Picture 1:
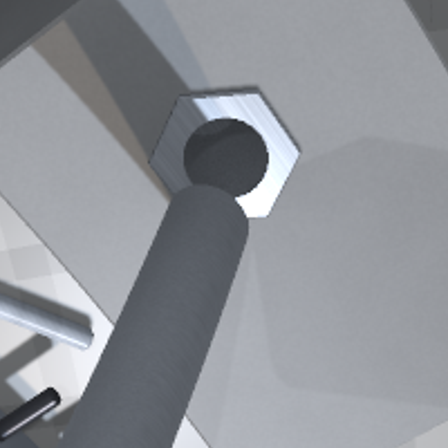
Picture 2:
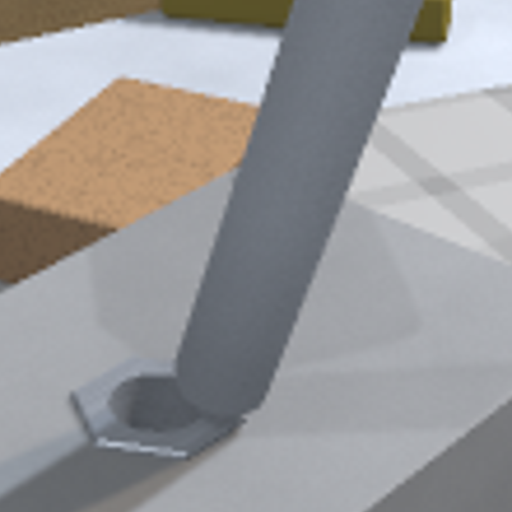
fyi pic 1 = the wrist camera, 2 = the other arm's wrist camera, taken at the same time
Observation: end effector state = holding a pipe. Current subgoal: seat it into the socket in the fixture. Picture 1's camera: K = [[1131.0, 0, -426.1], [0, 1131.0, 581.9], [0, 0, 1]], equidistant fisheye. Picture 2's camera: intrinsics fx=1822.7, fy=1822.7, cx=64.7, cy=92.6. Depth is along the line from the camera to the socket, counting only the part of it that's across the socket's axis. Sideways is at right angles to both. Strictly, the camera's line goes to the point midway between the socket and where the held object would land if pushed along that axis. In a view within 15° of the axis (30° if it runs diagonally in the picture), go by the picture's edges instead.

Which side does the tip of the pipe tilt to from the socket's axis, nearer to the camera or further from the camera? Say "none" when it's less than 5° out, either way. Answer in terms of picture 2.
Further

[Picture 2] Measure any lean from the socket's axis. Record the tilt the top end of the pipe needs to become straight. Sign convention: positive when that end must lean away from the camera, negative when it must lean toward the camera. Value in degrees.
18°

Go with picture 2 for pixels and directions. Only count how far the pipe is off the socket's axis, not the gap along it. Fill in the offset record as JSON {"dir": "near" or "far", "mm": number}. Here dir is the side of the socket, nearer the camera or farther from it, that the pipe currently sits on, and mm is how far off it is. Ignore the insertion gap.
{"dir": "near", "mm": 1.6}

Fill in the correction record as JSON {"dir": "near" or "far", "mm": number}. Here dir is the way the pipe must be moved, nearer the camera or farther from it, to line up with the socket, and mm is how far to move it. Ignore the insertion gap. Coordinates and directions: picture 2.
{"dir": "far", "mm": 1.6}

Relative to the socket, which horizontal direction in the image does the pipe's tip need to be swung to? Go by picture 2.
Right

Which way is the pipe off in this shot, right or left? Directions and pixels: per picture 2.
It's off to the right.

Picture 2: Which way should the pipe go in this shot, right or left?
It should go left.
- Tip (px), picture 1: (208, 221)
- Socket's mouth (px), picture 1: (226, 159)
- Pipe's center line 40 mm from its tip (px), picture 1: (137, 395)
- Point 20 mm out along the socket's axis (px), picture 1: (249, 222)
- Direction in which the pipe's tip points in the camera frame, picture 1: [0.57, -0.74, 0.37]
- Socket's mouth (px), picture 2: (157, 402)
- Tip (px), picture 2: (221, 376)
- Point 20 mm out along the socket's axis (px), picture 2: (158, 273)
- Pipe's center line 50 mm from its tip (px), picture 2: (318, 109)
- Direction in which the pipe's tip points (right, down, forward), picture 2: [-0.16, 0.71, 0.69]
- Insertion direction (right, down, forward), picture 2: [0.01, 0.90, 0.43]
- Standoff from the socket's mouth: 5.4 mm
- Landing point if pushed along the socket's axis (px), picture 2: (220, 410)
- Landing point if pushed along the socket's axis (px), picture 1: (203, 205)
